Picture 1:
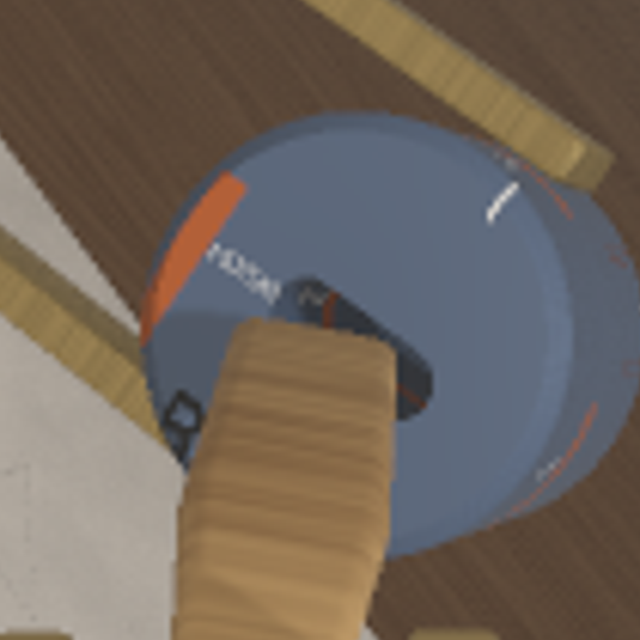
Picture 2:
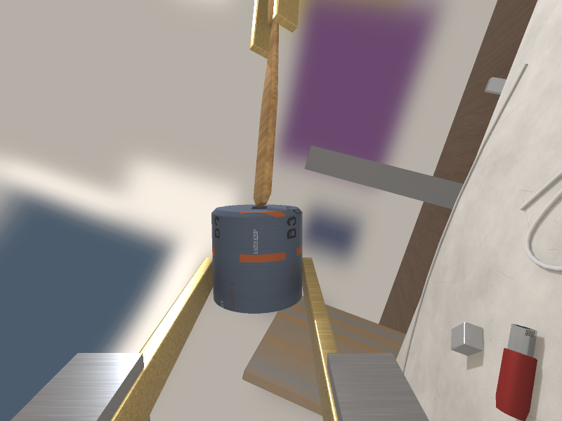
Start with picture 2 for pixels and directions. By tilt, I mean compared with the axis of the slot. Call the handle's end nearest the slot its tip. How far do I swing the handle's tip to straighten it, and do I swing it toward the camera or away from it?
20°, away from the camera
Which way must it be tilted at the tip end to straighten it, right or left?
right
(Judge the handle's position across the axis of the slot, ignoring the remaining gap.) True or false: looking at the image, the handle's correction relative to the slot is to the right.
False
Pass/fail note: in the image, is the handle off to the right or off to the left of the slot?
Off to the right
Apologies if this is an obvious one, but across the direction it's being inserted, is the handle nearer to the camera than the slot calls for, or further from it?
nearer
